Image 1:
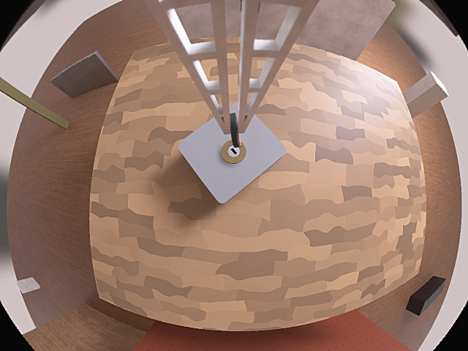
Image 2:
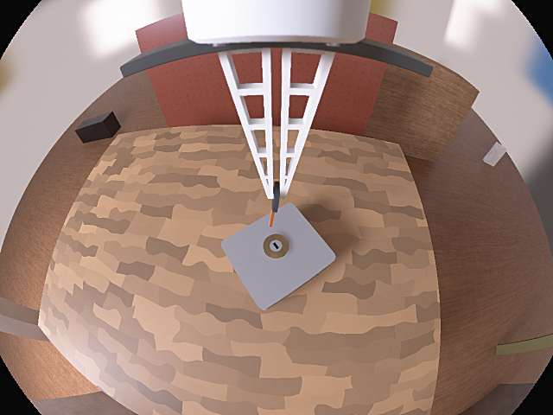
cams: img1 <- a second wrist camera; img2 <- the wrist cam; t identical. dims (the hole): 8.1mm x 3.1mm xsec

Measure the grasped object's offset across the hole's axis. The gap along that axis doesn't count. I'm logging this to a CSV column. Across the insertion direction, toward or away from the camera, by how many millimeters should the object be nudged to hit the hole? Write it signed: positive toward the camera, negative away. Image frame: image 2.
6.8
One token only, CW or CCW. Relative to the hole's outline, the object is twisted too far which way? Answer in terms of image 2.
CW
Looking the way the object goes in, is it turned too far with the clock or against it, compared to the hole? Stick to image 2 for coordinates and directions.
With it
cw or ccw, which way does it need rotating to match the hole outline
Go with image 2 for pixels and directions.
ccw
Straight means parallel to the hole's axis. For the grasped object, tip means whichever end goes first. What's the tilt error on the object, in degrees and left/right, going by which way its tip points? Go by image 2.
7° left
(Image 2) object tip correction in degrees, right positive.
7
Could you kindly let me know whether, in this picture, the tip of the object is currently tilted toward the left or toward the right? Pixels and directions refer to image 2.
The tip is tilted toward the left.
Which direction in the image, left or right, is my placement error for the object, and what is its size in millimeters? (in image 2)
Left, 4.9 mm
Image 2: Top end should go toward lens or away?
toward
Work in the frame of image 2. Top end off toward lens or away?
away
